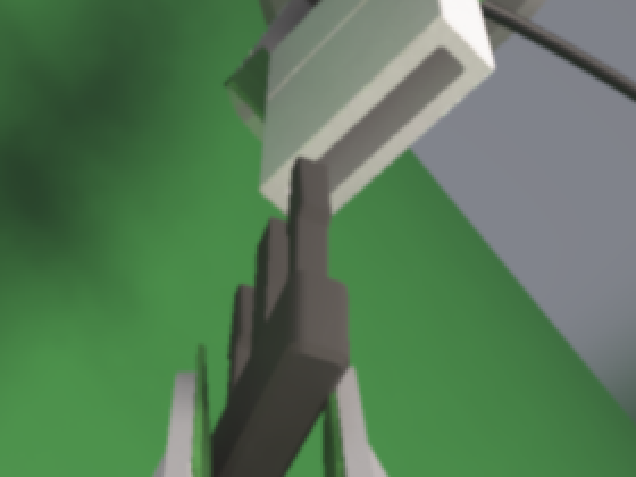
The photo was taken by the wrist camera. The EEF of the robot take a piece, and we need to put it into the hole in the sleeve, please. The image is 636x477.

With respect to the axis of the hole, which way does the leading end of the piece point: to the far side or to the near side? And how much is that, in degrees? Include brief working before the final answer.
If it were straight, the piece would be seen about 30° from end-on
It's seen about 36° from end-on
Its back end leans 36 - 30 = 6° to the far side, so its leading end points to the near side
Answer: 6° to the near side

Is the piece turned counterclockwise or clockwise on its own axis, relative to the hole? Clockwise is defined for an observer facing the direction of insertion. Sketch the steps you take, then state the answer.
Across its leading end, its midline runs from [263, 229] to [293, 239]
Matched to the hole, that would run from [267, 225] to [290, 243]
So it's rolled about 23° counterclockwise
Answer: Counterclockwise

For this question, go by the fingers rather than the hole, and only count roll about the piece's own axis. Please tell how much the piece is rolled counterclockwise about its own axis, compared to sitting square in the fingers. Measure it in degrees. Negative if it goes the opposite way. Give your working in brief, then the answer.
Across its leading end, its midline runs from [263, 229] to [293, 239]
Square in the fingers, that would run from [262, 234] to [294, 234]
So it's rolled about 22° clockwise
Answer: -22

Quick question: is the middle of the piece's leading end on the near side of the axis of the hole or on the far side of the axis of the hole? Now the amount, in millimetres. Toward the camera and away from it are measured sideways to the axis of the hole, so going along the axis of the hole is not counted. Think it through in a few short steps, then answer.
Leading end at [278, 234], hole at [371, 132]
Gap along the axis ≈ 5.2 mm
Pushed straight in, it lands at [279, 216]
Its miss has a component of 81.3 px to the far side
Scale that way ≈ 6.26 px/mm
Offset = 81.3 / 6.26 = 13.0 mm
Answer: 13.0 mm to the far side

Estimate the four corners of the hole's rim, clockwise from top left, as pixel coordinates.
[283, 191], [441, 43], [467, 69], [309, 213]

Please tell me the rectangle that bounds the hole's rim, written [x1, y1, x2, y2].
[283, 43, 467, 213]

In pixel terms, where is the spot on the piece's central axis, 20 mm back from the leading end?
[275, 322]

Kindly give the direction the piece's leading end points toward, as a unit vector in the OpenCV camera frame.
[0.07, -0.74, 0.66]

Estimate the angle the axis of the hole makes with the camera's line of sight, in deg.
26
